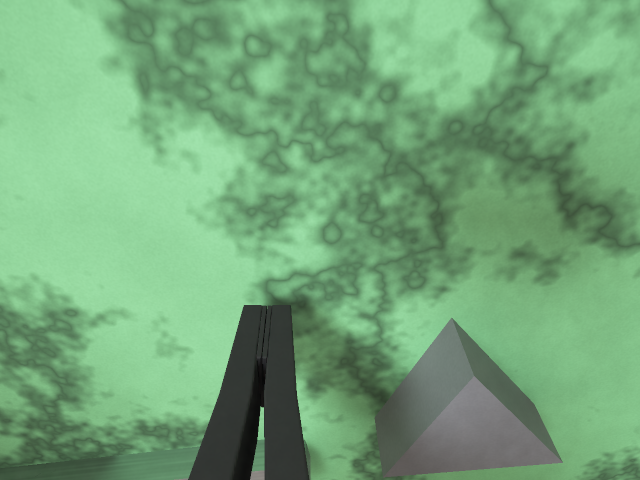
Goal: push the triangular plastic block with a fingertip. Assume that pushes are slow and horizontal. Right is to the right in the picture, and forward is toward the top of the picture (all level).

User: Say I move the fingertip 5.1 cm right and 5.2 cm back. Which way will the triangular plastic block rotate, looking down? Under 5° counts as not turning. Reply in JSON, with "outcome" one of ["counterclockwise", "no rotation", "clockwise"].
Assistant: {"outcome": "counterclockwise"}

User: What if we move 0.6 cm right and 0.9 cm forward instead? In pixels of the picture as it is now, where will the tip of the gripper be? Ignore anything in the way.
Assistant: (289, 304)

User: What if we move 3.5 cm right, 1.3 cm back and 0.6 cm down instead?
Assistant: (388, 343)

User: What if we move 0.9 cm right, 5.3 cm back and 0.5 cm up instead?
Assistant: (305, 454)
